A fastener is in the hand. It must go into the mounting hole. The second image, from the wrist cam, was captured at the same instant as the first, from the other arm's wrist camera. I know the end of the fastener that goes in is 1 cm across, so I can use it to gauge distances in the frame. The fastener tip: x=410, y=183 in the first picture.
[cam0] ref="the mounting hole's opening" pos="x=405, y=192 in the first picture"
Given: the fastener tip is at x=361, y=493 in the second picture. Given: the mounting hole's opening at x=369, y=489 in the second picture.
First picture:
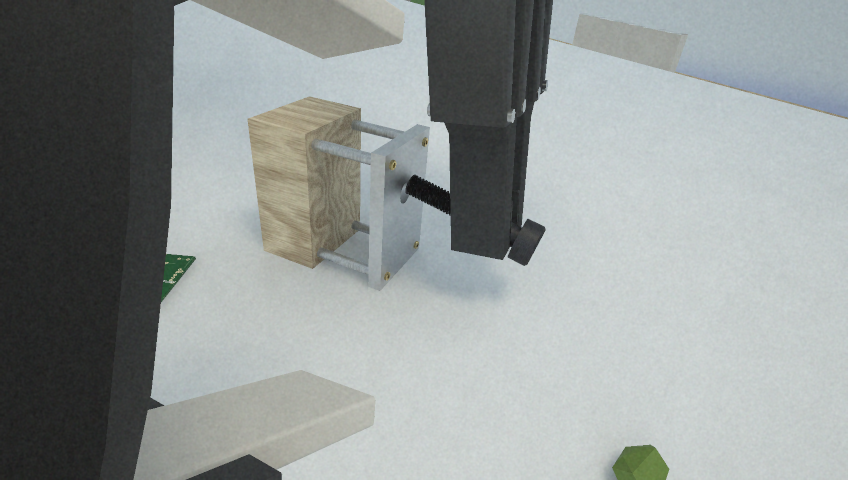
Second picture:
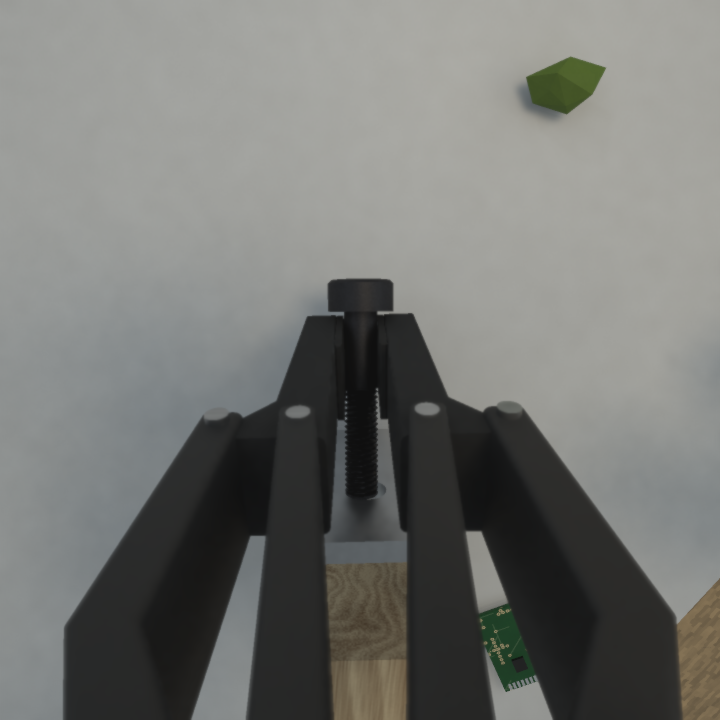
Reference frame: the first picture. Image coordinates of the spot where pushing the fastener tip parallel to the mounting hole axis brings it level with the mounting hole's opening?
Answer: x=408, y=183

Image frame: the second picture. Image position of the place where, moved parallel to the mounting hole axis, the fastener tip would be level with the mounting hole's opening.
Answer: x=361, y=497

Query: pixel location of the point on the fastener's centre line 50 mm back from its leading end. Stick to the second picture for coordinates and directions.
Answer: x=360, y=325

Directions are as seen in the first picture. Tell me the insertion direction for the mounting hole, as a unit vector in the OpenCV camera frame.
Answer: [-0.90, -0.29, 0.32]

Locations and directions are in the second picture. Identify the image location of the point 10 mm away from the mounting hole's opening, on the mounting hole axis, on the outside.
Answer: x=368, y=460

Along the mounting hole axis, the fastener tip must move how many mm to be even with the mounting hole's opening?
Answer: 1.1 mm

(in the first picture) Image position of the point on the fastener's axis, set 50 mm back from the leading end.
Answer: x=508, y=233

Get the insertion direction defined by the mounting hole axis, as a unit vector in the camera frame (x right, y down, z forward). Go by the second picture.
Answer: [0.02, 0.96, 0.28]

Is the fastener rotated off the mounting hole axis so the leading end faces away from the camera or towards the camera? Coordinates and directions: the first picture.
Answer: towards

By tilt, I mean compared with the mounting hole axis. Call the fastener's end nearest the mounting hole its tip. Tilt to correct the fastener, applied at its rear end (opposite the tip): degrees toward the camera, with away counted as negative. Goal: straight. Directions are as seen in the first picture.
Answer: 5°

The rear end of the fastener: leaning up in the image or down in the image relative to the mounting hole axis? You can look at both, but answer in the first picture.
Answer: down

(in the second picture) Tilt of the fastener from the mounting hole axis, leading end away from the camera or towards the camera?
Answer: towards

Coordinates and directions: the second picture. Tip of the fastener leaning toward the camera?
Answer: Yes
